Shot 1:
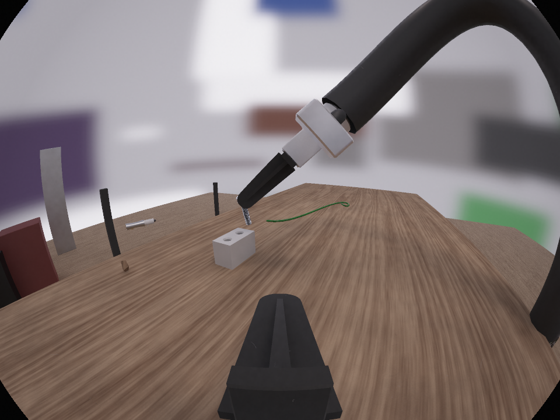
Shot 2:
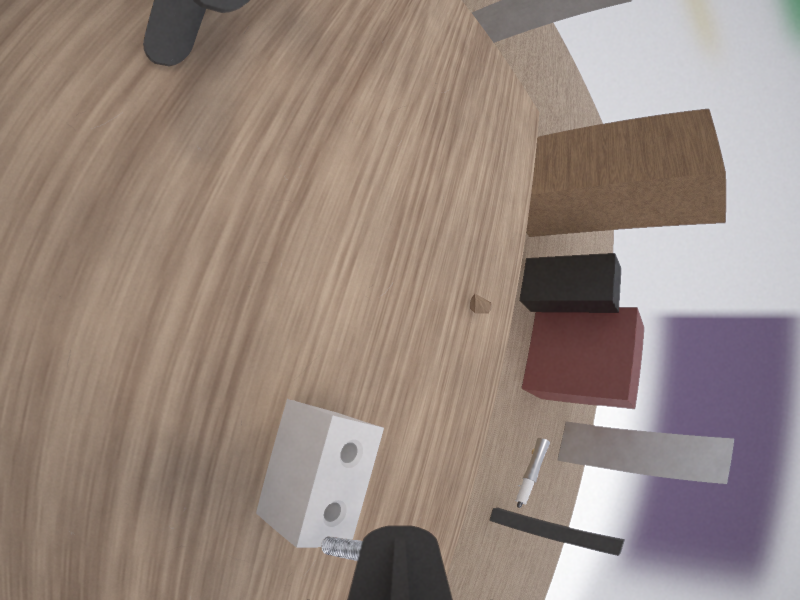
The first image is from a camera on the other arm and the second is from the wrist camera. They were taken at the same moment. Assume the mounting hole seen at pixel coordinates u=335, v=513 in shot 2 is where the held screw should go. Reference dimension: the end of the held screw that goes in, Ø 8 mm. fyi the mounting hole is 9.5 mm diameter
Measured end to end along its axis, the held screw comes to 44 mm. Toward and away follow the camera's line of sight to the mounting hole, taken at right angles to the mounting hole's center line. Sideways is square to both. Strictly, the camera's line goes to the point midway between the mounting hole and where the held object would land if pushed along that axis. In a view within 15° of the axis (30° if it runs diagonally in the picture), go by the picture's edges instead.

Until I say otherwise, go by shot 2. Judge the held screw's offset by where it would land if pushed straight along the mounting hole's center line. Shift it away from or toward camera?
Away
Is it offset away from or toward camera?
Toward
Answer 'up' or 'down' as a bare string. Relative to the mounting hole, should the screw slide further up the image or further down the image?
up
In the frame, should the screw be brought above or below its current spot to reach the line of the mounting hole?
Above
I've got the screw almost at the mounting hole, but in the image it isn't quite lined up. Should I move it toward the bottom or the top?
top
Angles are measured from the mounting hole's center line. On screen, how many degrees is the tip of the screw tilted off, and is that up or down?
17°, down
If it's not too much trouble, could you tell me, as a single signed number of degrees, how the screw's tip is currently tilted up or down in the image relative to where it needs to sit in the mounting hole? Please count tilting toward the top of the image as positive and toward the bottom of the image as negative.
-17°
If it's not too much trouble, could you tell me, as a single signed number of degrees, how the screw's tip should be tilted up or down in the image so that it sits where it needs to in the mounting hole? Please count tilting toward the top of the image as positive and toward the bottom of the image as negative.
+17°
